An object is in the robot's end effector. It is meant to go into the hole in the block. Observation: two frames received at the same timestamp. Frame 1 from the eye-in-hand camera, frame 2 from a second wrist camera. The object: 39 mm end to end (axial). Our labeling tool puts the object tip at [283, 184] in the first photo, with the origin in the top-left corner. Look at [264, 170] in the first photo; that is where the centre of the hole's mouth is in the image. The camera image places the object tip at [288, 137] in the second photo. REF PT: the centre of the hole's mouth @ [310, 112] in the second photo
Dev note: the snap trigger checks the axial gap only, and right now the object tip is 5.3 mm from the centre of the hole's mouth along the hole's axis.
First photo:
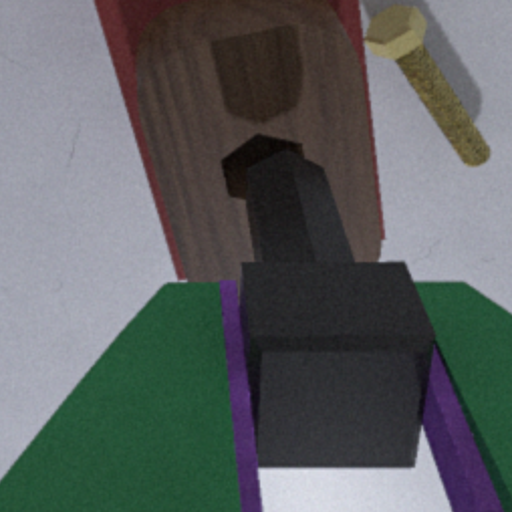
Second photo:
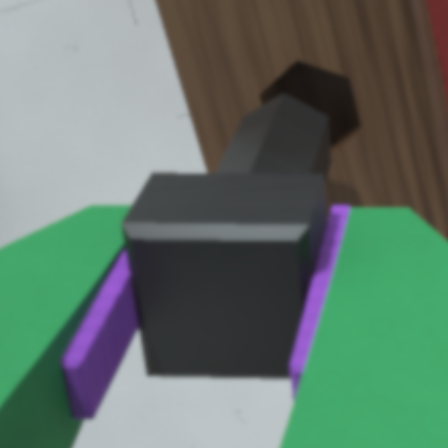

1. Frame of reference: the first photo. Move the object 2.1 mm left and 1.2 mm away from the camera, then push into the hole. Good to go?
No. Tilt the object's tail end 7.4° away from the camera, pivoting on its tip. Twist it 12.1° counterclockwise, as seen from its tail end. Then make that move, and slide it straight in.
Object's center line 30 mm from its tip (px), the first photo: [321, 342]
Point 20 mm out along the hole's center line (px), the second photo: [273, 162]
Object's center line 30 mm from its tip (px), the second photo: [240, 260]
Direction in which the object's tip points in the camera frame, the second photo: [0.05, -0.49, 0.87]
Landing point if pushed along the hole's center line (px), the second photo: [297, 125]
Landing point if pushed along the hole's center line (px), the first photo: [277, 160]
